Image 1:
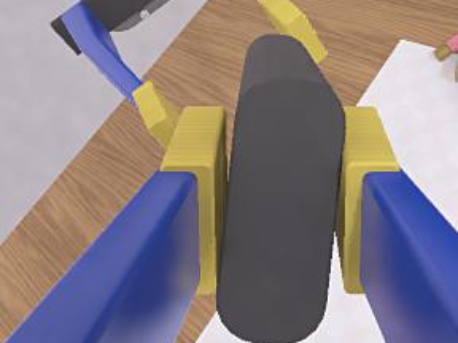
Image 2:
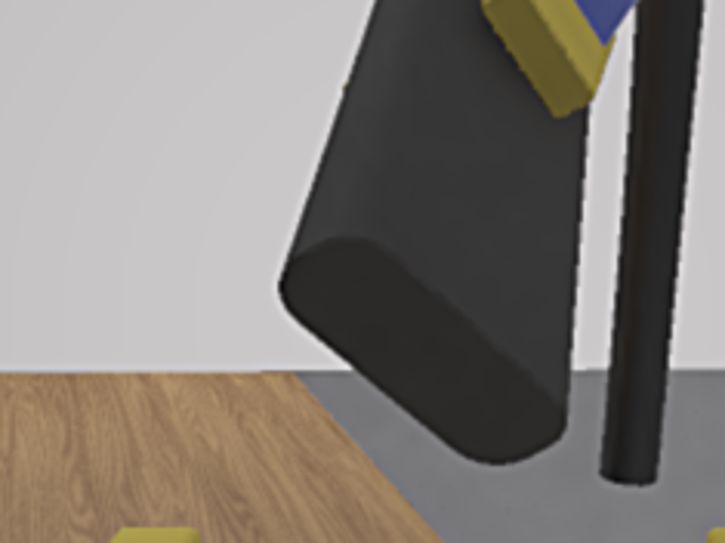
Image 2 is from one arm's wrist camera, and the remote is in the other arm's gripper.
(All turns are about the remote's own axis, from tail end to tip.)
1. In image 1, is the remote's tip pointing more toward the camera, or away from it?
Away
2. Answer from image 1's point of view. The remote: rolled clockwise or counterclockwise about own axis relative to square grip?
Clockwise
